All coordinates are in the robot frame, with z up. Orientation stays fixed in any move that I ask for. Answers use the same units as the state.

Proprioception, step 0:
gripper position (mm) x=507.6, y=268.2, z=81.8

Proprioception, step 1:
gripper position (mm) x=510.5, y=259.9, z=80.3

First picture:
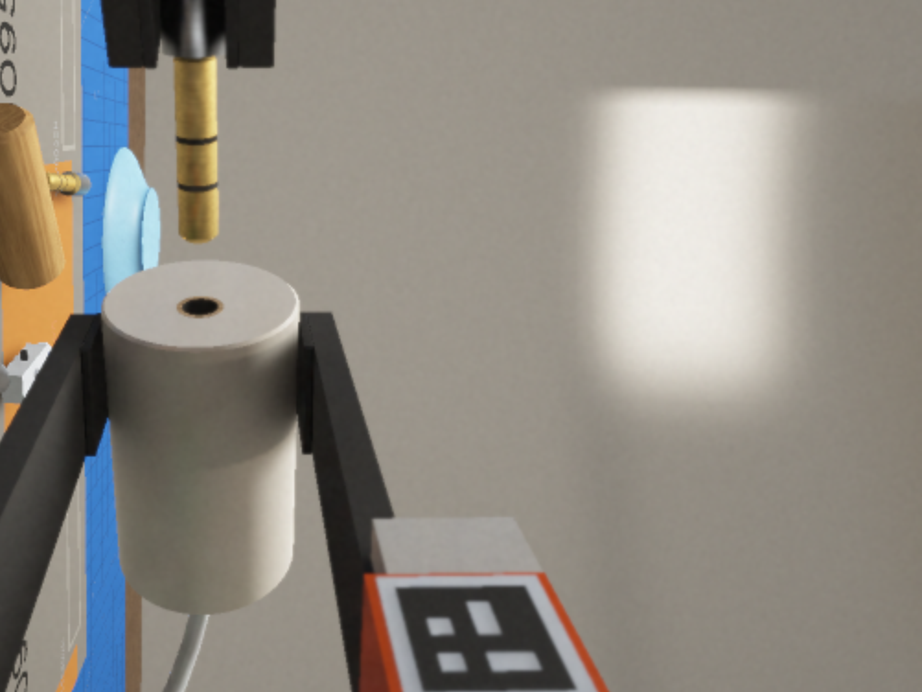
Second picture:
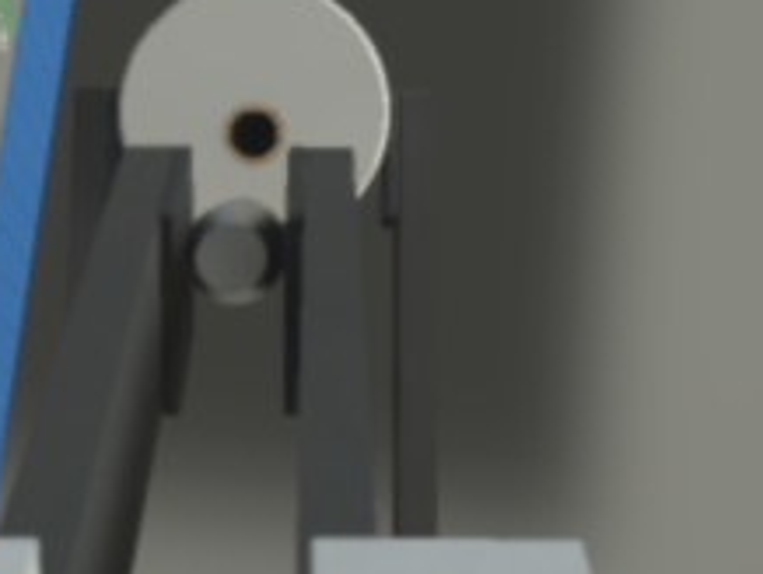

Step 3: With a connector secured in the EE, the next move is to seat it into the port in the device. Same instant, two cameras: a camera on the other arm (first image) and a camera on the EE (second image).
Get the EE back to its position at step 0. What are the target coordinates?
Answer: x=507.6, y=268.2, z=81.8
